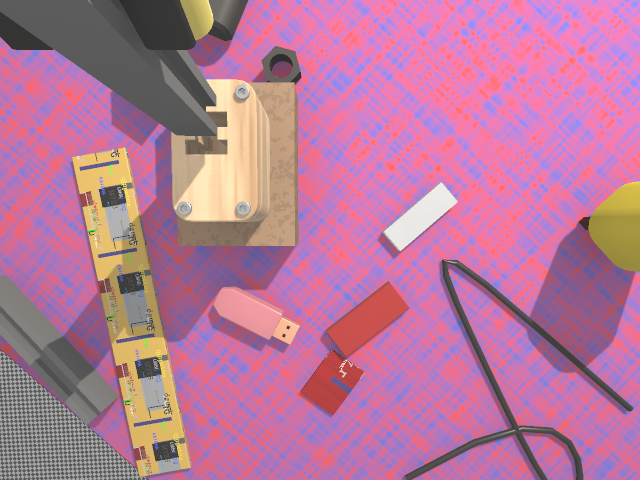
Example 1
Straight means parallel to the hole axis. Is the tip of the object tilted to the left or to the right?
The tip is tilted to the left.
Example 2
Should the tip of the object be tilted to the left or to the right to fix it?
The tip should be tilted to the right.
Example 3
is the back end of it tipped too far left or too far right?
right
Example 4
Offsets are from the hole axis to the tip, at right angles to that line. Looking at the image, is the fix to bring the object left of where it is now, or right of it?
The fix is to bring it right.
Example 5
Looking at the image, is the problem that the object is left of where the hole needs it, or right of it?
It's left of it.
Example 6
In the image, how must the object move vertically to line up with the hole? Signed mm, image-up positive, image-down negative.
-4.4 mm
